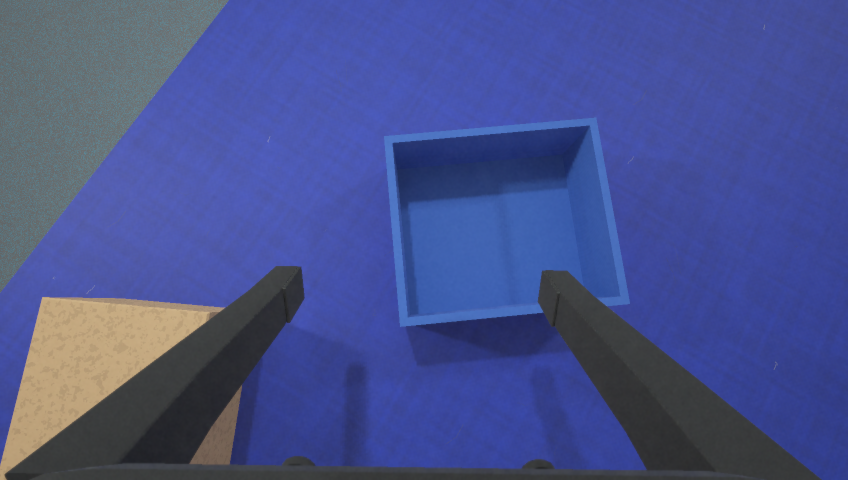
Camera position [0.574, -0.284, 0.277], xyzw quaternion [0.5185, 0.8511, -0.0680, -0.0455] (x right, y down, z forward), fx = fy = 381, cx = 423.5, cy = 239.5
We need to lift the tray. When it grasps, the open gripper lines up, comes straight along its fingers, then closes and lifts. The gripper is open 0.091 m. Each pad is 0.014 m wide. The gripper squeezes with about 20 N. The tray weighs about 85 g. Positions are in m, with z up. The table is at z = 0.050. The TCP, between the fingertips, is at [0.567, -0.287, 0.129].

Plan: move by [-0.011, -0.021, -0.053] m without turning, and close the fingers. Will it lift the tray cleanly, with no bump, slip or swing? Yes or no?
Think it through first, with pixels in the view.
Open fingertips: [310, 250] and [481, 253]
Their height above the table: 0.026 m
Way in: clear.
The fingers overlap it by 0.023 m from their tips.
Width at the pads: 0.005 m
Once gripped, the pads press on it head-on.
Weight: about 85 g
Center of mass: [492, 227]
The pads can hold that.
Answer: Yes

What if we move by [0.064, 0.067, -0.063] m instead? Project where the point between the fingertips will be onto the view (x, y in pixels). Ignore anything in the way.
[479, 461]

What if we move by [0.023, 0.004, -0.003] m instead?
[404, 343]

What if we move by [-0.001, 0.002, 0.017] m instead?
[427, 281]

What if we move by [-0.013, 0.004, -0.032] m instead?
[442, 266]

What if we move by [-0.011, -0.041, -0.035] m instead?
[357, 228]

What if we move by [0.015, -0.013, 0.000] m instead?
[374, 303]

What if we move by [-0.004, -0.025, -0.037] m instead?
[379, 256]

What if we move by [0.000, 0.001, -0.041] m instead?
[424, 289]
